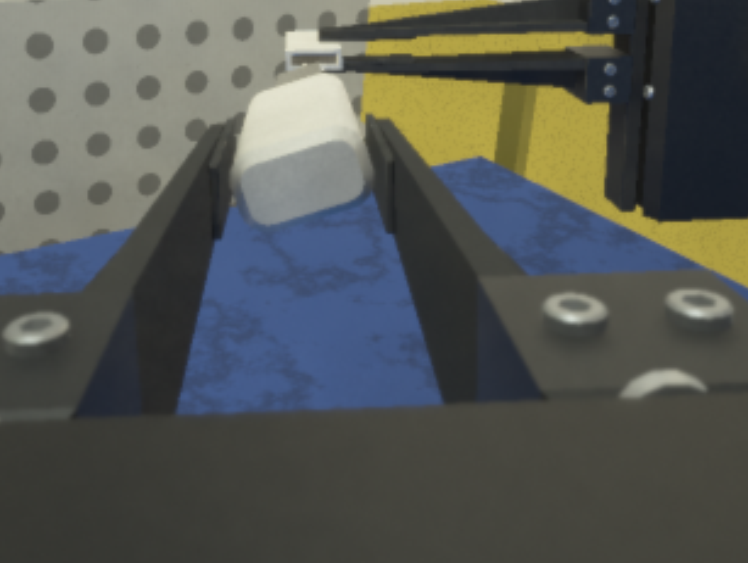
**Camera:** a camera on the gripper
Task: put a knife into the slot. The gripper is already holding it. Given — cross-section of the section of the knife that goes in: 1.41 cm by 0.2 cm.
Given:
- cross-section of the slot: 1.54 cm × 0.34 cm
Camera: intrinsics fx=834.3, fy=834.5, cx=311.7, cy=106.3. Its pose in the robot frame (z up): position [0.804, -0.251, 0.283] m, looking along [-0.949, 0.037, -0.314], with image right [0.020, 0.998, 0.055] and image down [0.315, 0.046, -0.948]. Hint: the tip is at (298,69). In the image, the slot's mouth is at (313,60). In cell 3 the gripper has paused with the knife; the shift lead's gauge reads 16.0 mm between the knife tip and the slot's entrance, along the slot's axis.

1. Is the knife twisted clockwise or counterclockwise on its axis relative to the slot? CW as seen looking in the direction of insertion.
counterclockwise
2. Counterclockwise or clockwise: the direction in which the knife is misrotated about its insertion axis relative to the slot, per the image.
counterclockwise
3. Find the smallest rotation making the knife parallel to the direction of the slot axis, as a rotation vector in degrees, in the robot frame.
[0, 3, 0]
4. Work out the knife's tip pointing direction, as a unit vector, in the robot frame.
[-0.99, 0.01, -0.13]
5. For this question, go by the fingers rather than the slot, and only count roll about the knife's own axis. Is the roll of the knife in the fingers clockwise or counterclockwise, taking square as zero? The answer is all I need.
counterclockwise
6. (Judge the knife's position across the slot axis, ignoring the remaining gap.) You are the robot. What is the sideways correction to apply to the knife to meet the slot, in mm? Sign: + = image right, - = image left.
+5.2 mm
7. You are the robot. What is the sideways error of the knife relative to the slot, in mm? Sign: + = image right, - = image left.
-5.2 mm
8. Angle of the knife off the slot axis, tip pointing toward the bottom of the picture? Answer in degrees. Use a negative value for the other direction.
3
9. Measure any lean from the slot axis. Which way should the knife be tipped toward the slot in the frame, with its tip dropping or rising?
rising
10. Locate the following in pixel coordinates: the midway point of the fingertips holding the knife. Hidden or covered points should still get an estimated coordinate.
(301,145)
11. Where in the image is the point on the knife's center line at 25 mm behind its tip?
(299,81)
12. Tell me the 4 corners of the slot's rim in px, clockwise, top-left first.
(291,55), (336,54), (336,64), (291,65)
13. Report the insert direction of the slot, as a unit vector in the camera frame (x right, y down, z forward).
[-0.02, -0.24, 0.97]
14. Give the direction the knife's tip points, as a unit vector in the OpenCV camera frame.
[-0.02, -0.19, 0.98]
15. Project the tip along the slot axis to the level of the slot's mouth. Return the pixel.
(298,60)
